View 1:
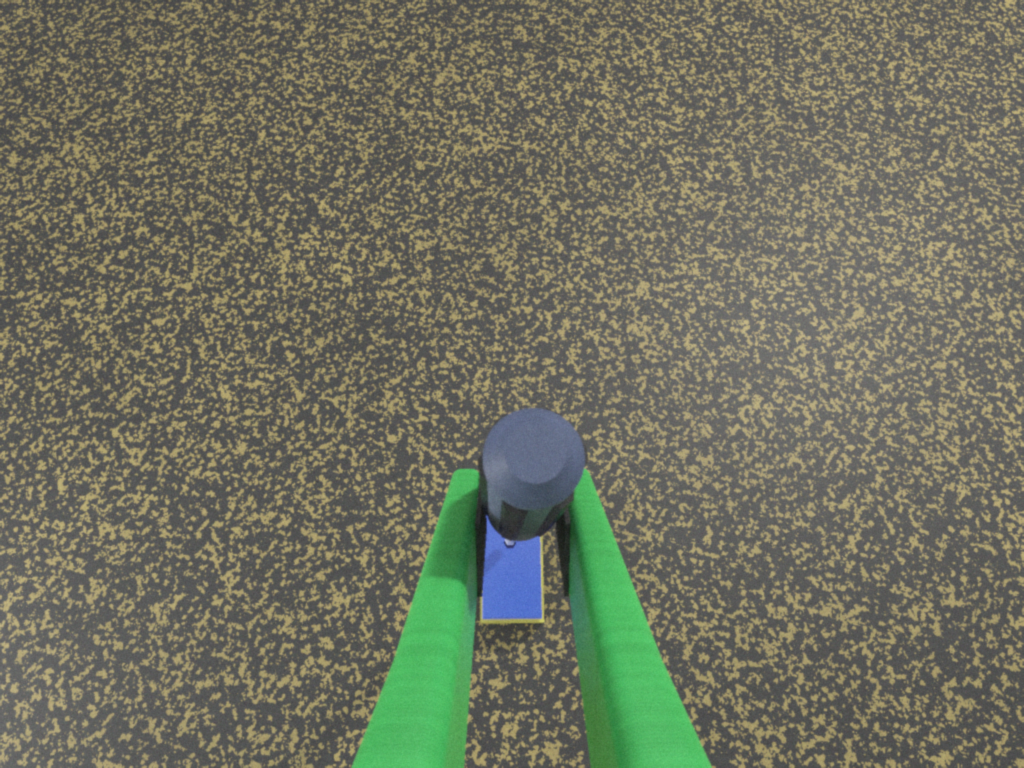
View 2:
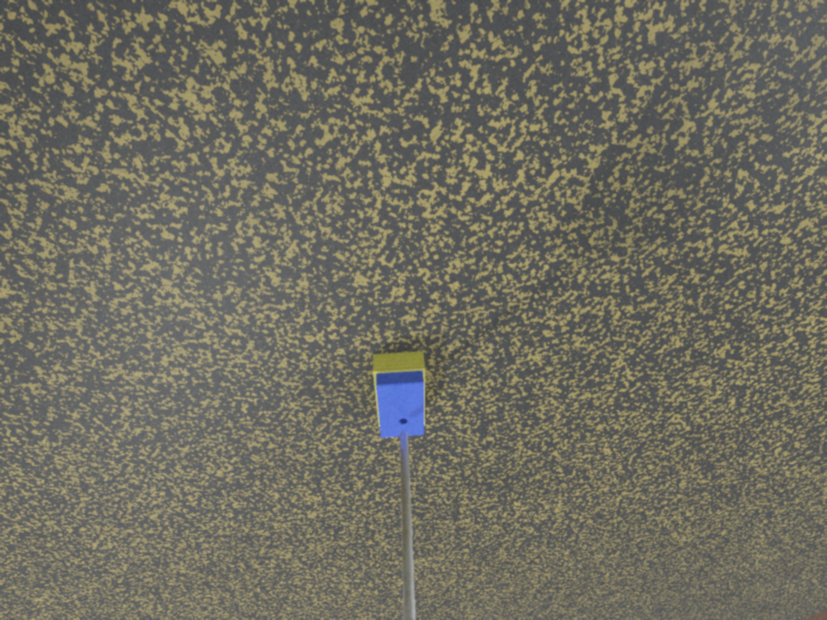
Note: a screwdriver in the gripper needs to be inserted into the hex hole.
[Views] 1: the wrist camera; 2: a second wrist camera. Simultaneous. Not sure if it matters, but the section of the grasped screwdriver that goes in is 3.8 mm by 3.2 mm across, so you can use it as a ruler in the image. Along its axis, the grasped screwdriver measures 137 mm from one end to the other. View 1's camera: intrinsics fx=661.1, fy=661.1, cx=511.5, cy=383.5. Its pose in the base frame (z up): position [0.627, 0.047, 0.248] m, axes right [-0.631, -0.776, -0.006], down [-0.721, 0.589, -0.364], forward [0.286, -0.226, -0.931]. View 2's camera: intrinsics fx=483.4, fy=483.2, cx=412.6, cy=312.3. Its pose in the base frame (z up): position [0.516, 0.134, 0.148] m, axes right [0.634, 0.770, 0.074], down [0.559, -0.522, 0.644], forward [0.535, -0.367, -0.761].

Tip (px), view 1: [510, 540]
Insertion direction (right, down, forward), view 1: [0.01, 0.36, 0.93]
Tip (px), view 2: [403, 433]
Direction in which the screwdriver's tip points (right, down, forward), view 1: [-0.03, 0.31, 0.95]
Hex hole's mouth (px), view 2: [403, 421]
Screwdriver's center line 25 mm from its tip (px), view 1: [512, 532]
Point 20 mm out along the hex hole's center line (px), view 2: [406, 461]
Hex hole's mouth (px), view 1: [510, 542]
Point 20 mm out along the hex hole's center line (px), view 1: [509, 533]
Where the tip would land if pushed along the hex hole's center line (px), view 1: [510, 542]
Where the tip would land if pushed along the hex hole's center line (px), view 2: [402, 421]

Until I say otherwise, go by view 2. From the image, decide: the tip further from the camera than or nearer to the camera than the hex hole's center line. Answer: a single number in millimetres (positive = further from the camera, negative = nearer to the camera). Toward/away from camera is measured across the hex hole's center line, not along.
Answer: -0.1

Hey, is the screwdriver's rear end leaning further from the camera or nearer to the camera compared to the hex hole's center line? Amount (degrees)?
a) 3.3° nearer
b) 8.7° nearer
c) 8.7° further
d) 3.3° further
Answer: a

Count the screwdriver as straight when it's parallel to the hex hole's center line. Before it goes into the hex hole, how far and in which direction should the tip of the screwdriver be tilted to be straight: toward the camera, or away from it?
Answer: 3.3° toward the camera
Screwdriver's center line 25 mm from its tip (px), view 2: [405, 484]

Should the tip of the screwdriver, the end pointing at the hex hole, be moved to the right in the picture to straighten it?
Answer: No
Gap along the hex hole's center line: 6.2 mm
